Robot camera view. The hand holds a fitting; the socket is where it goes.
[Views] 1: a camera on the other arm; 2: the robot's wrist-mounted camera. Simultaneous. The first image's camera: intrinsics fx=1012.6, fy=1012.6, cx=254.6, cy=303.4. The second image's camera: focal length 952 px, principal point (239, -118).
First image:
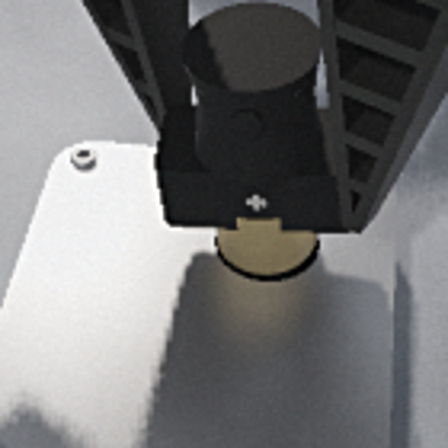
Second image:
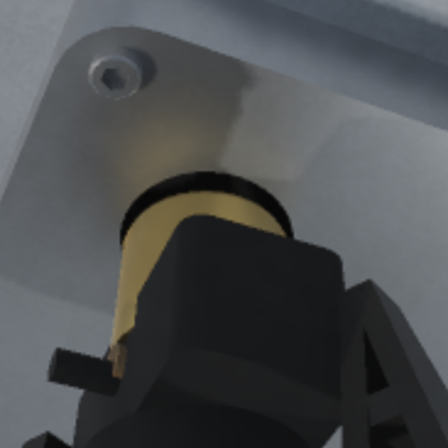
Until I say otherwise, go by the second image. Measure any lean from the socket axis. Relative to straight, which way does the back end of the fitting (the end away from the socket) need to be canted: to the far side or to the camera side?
Camera side
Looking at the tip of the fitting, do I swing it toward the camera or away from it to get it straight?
Away
